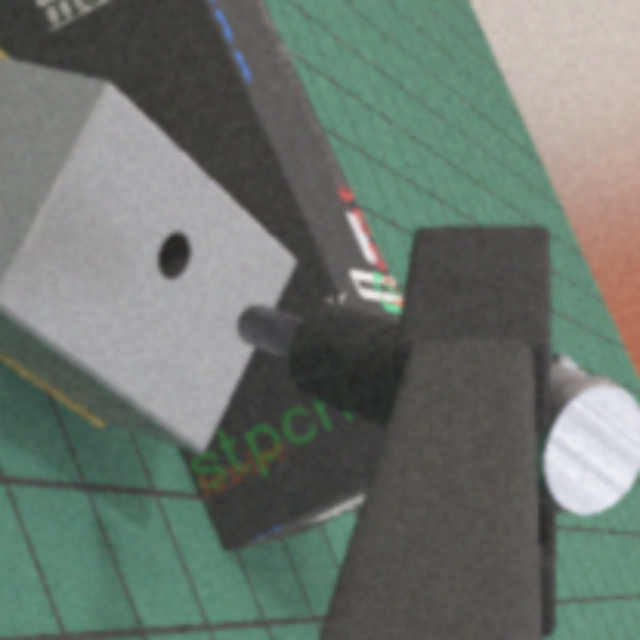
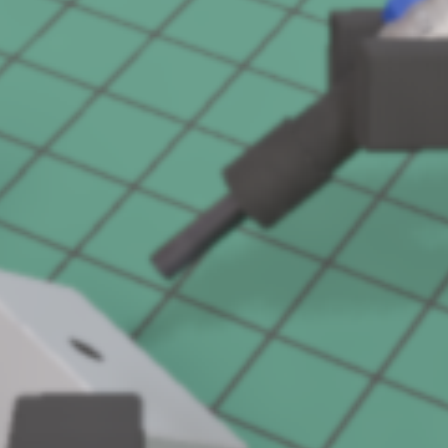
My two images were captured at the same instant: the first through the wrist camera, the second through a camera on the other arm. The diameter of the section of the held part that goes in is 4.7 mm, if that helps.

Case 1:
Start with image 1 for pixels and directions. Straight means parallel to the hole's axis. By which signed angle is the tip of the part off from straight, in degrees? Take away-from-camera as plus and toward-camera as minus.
+20°
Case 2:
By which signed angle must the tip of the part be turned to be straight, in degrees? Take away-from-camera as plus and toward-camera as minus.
-20°
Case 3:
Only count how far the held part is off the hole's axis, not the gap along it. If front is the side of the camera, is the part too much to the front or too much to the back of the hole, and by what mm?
Too much to the front, 1.3 mm.
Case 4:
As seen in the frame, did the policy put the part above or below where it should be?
Below
